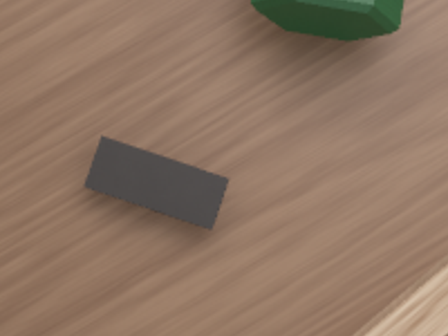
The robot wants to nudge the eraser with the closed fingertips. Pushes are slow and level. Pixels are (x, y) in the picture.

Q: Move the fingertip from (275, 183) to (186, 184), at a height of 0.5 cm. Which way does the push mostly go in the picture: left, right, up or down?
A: left

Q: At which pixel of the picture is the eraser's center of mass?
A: (157, 183)

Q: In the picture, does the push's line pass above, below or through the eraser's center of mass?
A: Through it

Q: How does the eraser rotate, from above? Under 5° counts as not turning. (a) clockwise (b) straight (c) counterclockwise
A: b
